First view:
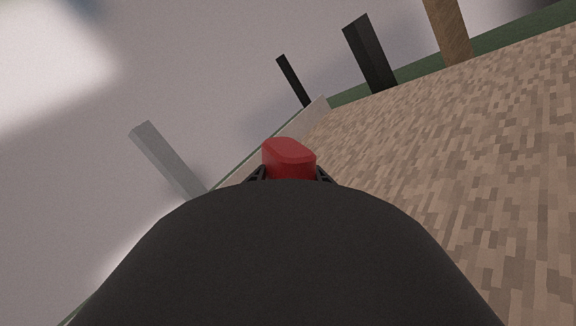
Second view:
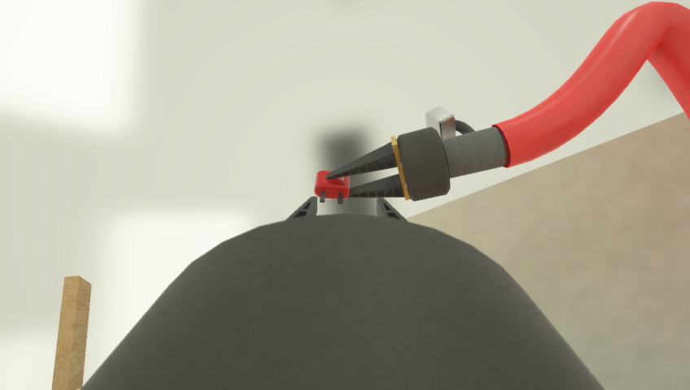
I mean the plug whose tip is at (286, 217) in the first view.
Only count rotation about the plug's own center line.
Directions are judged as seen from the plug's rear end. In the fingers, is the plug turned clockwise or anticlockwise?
anticlockwise

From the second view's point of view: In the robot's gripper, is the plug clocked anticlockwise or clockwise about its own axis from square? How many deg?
clockwise, 24°

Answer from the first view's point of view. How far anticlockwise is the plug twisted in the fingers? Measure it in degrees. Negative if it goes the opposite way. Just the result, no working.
+24

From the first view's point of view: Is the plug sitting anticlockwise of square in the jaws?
yes
